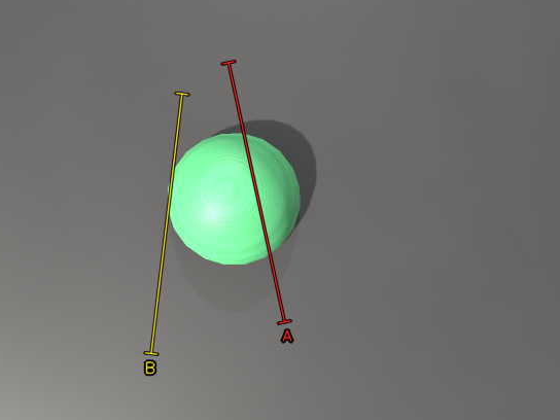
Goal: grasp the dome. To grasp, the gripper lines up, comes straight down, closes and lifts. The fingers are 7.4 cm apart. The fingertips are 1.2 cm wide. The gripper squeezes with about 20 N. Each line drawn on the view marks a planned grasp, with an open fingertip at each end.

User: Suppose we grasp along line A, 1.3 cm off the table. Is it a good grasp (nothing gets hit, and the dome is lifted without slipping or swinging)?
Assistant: No.
